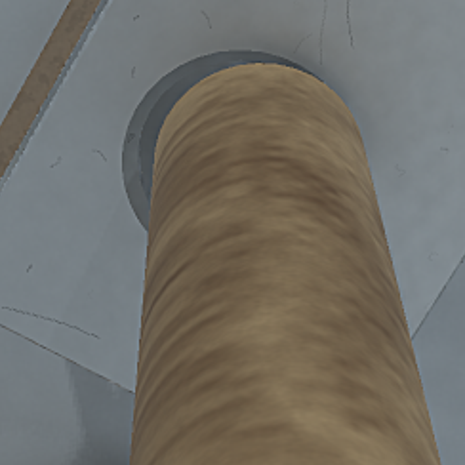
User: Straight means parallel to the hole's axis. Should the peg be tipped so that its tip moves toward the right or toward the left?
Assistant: Its tip should move toward the right.
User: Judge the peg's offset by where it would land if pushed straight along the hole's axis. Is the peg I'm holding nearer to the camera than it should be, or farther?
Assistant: It's nearer than it should be.
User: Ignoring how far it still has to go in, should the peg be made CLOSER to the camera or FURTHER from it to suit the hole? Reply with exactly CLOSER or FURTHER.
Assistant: FURTHER
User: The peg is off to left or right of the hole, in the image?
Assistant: Right
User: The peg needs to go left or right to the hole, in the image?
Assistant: Left
